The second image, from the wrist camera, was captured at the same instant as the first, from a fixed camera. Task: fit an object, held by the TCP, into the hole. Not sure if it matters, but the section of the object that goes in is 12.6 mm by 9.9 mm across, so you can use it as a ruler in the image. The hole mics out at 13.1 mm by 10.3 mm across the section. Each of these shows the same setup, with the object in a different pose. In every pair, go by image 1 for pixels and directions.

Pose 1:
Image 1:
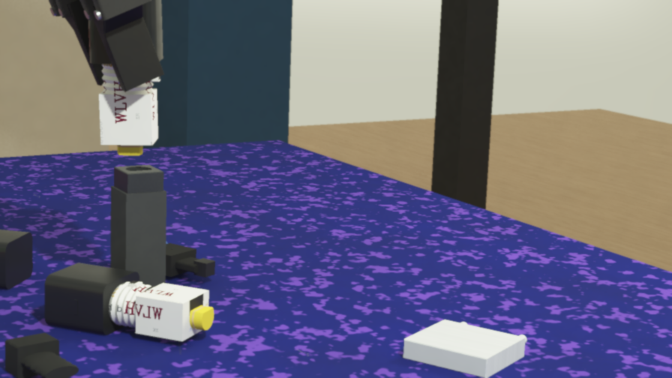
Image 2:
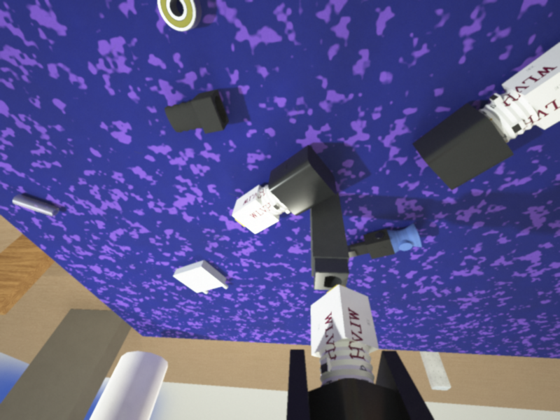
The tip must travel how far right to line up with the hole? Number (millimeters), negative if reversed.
+4
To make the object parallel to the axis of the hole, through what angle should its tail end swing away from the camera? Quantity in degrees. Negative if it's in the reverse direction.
+1
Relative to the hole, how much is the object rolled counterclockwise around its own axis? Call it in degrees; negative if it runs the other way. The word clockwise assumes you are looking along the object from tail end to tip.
-31
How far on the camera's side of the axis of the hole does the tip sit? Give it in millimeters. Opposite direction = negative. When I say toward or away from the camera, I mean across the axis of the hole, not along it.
-1
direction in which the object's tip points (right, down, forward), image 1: [0.00, 0.97, 0.23]

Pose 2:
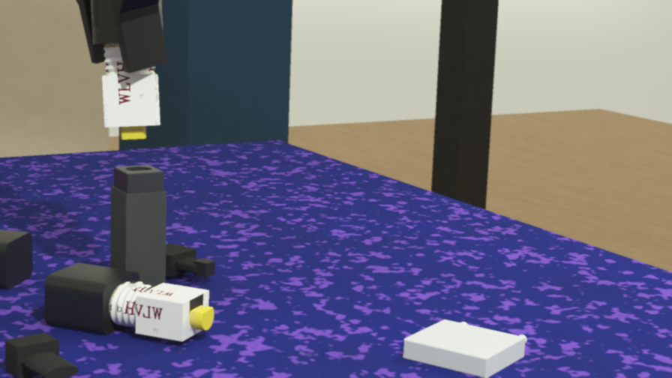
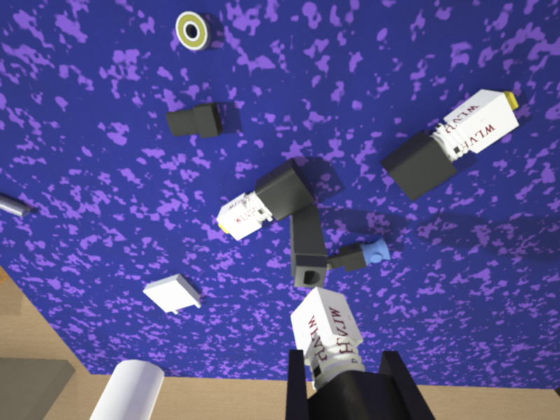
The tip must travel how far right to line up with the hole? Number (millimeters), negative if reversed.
+3
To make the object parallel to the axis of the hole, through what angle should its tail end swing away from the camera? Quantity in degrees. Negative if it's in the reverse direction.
-9
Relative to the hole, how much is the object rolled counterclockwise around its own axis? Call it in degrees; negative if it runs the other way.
-27
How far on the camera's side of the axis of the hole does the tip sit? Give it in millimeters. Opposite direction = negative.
+1
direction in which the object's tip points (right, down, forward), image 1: [0.04, 1.00, 0.06]

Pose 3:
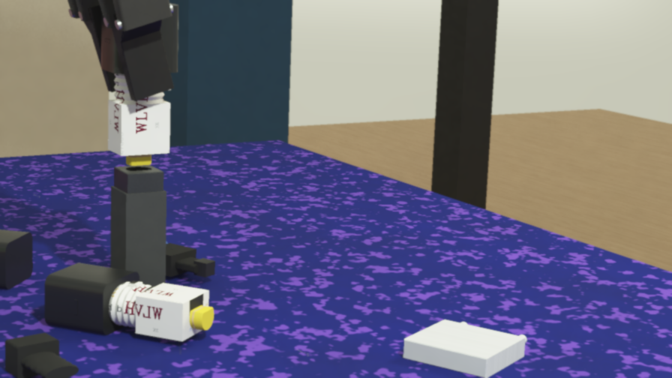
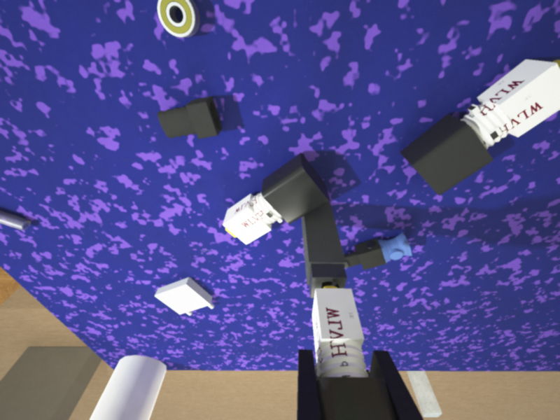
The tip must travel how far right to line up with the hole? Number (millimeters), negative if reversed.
0
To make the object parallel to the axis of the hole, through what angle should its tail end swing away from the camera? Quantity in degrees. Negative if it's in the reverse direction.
0
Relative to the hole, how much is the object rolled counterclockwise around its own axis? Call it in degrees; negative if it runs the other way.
0
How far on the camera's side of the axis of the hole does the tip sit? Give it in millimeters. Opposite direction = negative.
0
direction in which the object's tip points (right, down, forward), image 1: [-0.04, 0.98, 0.20]

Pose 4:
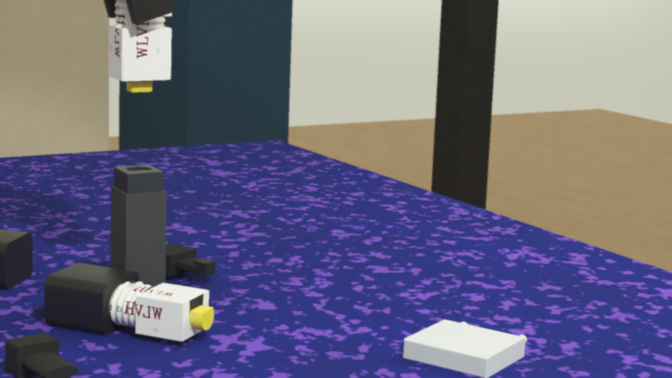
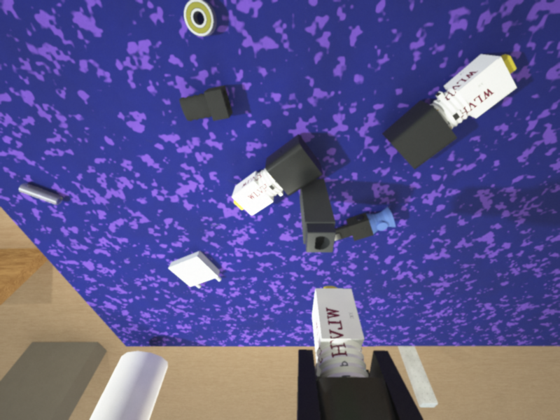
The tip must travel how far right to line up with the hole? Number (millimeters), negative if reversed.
0
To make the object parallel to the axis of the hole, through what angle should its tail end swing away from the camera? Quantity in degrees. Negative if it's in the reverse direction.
0
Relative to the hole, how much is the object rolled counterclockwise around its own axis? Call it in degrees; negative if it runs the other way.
0
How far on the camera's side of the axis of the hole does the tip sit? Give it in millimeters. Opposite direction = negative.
0
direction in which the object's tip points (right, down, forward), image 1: [-0.04, 0.98, 0.20]

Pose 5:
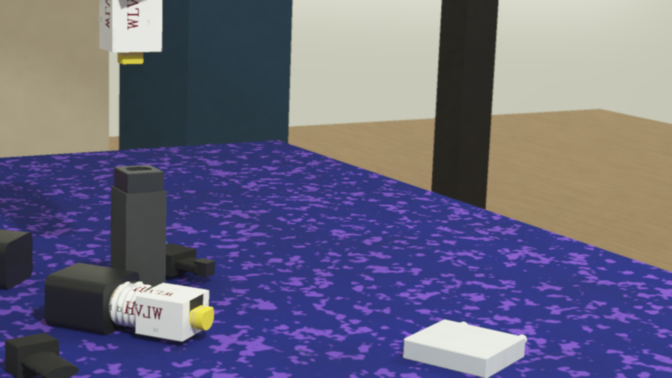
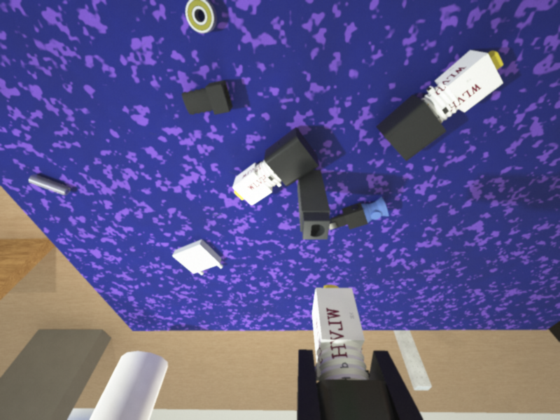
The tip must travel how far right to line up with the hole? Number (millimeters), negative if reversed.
+5
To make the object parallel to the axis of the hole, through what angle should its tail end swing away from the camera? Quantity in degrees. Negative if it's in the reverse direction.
0
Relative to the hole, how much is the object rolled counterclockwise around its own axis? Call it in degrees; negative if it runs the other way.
0
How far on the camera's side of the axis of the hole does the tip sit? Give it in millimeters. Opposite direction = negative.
0
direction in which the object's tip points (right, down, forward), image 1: [-0.04, 0.98, 0.20]
